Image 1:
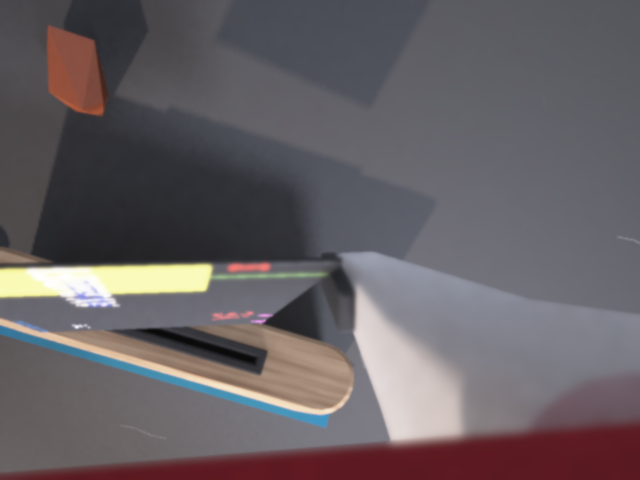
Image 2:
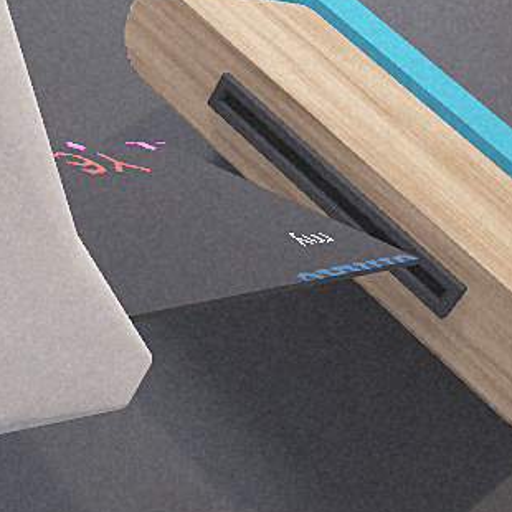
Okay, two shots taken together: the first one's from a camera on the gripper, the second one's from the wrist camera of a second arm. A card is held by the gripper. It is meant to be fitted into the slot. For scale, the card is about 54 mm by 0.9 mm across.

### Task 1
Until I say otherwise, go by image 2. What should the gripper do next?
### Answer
Swing the card's rear end 3 deg toward the bottom of the picture and 3 deg nearer to the camera, pivoting on its tip. Twist it 19 deg clockwise, as seen from its rear end. Then push it straight in.
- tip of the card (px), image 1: [155, 326]
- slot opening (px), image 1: [160, 332]
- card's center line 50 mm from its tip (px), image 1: [144, 301]
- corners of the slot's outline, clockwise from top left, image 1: [64, 300], [255, 356], [253, 363], [61, 307]
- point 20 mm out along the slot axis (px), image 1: [151, 324]
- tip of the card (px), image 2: [283, 199]
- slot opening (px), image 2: [327, 191]
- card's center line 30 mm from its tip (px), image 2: [147, 208]
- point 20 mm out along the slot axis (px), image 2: [260, 202]
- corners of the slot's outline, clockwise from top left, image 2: [226, 92], [443, 289], [436, 298], [221, 101]
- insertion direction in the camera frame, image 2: [0.45, -0.16, 0.88]
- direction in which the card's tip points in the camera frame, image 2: [0.50, -0.11, 0.86]
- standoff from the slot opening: 13.2 mm
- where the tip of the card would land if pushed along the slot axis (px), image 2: [326, 192]
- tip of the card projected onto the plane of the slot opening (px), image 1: [161, 331]

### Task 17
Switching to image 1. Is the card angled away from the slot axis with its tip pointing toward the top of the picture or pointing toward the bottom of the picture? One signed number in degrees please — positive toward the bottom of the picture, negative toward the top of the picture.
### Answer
-1

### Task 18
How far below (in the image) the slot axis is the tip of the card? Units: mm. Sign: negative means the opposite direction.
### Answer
-0.3
